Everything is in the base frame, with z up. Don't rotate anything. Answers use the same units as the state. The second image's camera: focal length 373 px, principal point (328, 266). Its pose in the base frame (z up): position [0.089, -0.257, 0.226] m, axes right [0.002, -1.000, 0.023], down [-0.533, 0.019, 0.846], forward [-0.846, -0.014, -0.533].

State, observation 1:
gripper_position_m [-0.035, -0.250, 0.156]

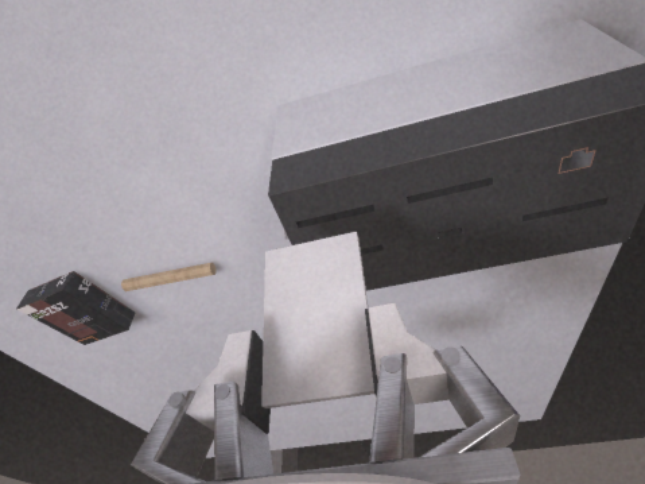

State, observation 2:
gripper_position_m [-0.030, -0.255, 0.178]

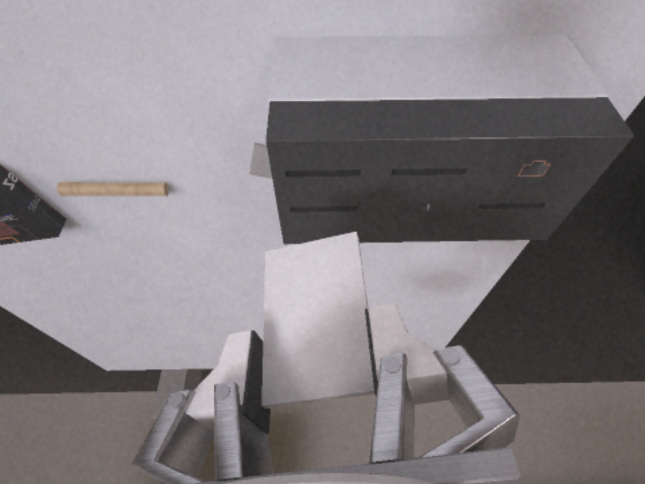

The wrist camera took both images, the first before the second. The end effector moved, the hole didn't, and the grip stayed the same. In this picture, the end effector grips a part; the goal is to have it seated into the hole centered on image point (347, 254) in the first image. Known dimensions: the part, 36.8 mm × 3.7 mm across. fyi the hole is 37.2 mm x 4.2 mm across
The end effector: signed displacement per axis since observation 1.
[0.005, -0.005, 0.022]
